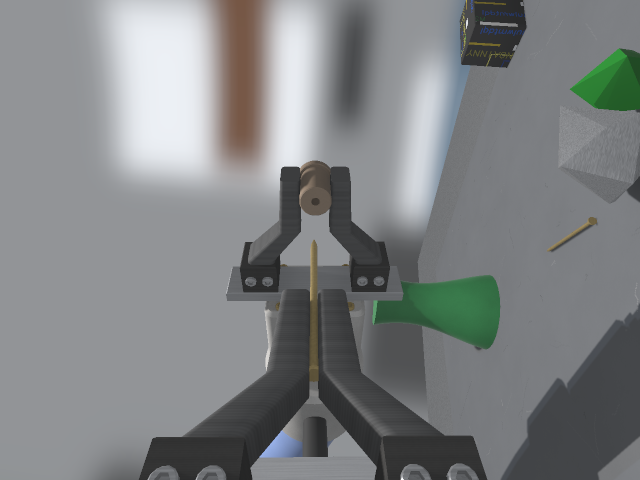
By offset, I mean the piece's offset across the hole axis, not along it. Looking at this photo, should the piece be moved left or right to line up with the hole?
It should be moved right.
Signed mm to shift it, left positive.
-0.8 mm
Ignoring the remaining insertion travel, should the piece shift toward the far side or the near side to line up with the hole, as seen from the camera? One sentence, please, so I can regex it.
It should shift toward the near side.
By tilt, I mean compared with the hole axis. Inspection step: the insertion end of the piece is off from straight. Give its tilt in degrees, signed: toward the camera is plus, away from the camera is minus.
2°
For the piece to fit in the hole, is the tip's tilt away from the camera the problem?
No
